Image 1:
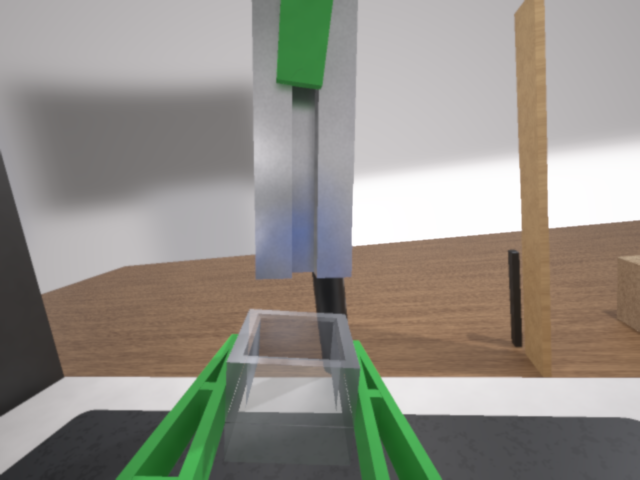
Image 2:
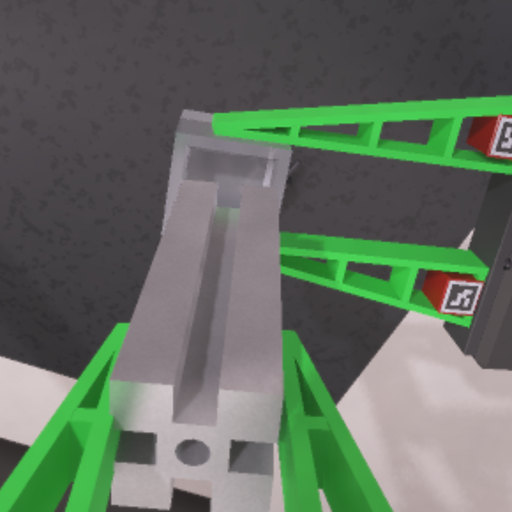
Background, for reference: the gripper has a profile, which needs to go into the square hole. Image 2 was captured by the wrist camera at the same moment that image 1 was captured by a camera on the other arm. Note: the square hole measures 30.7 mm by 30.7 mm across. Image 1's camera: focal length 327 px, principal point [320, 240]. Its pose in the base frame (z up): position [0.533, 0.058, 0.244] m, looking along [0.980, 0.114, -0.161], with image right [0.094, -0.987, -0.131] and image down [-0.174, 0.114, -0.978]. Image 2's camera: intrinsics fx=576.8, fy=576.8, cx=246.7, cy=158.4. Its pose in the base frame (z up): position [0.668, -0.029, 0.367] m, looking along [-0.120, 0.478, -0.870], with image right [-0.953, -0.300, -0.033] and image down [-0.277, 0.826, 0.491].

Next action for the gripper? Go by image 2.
Tilt the profile's tail end 4° right and 3° towards the camera, pivoting on its tip. Roll it 6° clockwise, as seen from its tail end. Shift the profile 0.9 mm left. Then guide it straight in.
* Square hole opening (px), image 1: [296, 334]
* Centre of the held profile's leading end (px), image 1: [300, 268]
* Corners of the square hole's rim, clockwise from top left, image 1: [260, 314], [333, 319], [341, 358], [247, 353]
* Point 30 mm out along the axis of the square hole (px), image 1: [301, 256]
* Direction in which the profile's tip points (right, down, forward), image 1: [-0.01, 0.99, 0.12]
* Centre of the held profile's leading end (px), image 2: [227, 226]
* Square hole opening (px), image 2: [225, 195]
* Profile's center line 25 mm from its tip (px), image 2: [221, 267]
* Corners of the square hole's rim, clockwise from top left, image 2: [189, 149], [274, 162], [259, 239], [177, 227]
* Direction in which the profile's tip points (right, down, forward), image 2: [0.04, -0.36, 0.93]
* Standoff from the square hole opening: 25.8 mm
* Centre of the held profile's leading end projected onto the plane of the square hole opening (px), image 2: [227, 196]
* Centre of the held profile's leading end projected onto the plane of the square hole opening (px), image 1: [296, 335]
